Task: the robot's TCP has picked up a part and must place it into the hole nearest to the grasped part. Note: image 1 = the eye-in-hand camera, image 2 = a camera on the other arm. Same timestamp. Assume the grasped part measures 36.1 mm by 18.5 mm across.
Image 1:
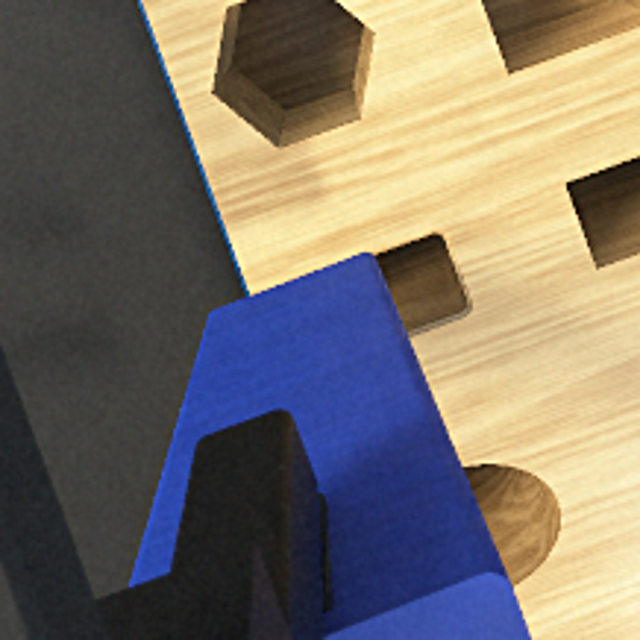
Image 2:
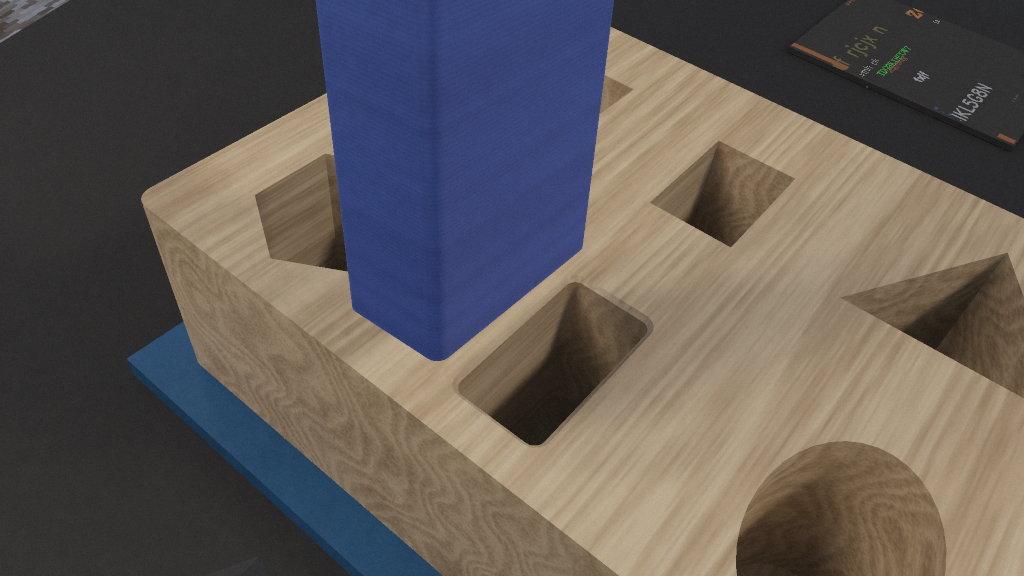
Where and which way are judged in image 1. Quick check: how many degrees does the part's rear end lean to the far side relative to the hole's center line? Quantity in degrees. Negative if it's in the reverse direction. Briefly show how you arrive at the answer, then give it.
If it were straight, the part would be seen about 21° from end-on
It's seen about 14° from end-on
Its rear end leans 21 - 14 = 7° to the near side, so its tip points to the far side
Answer: -7
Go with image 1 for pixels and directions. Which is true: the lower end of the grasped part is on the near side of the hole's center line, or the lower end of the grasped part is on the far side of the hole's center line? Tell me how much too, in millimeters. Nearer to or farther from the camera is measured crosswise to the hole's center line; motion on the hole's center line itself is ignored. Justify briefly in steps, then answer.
Image 1: tip at (305, 324), hole at (380, 298)
Image 2: tip at (473, 273), hole at (557, 353)
Let g be the gap along the axis, d the offset away from image 1's camera, and s the offset to the right in image 1
s ≈ -16.4 mm
In image 1 it looks 2.6 mm out along the axis: 0.34 g + 0.94 d + 0.09 s = 2.6
In image 2 it looks 9.8 mm out along the axis: 0.62 g - 0.56 d + 0.55 s = 9.8
Solving: g = 25.8 mm, d = -5.0 mm
Answer: Near side, 5.0 mm
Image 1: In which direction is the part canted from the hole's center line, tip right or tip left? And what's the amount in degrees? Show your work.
Tip at (305, 324)
50 mm back along its center line: (310, 411)
If it were straight, that would be at (300, 447)
The difference has a component of 12.2 px right
At about 6.49 px/mm, that's 12.2 / 6.49 = 1.9 mm
Its rear end leans asin(1.9 / 50) = 2° that way, so its tip points left
Answer: Left, 2°
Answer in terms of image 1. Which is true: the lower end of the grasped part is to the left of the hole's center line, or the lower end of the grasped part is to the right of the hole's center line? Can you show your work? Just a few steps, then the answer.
Tip at (305, 324), hole at (380, 298)
Gap along the axis ≈ 25.9 mm
Pushed straight in, it lands at (306, 281)
Its miss has a component of 72.5 px left
Scale that way ≈ 4.41 px/mm
Offset = 72.5 / 4.41 = 16.4 mm
Answer: Left
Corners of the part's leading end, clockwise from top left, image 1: (205, 312), (372, 248), (404, 336), (236, 402)
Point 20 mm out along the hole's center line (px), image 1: (386, 332)
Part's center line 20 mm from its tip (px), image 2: (474, 164)
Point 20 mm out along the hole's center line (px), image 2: (570, 280)
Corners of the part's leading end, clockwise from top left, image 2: (346, 305), (500, 200), (587, 244), (438, 365)
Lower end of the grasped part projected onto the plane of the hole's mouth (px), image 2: (468, 372)
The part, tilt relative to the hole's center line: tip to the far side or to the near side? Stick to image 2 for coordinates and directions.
Near side
